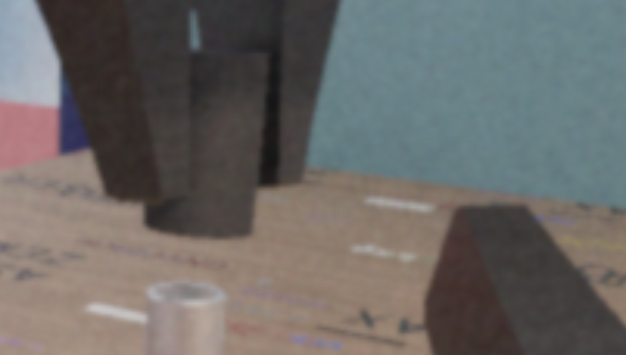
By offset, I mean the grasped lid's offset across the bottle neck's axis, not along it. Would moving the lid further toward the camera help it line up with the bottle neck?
Yes
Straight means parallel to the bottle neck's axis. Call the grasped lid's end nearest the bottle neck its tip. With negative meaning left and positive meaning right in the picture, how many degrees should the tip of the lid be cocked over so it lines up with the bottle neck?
3°
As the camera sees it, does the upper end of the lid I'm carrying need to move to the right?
No
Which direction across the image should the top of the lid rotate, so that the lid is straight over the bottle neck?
Left
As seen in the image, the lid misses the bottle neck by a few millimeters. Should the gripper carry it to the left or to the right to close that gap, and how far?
To the left, 1.5 mm
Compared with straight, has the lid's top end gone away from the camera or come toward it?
Away
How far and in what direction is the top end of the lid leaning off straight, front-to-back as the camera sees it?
5° away from the camera
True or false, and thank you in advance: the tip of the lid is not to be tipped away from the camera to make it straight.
False
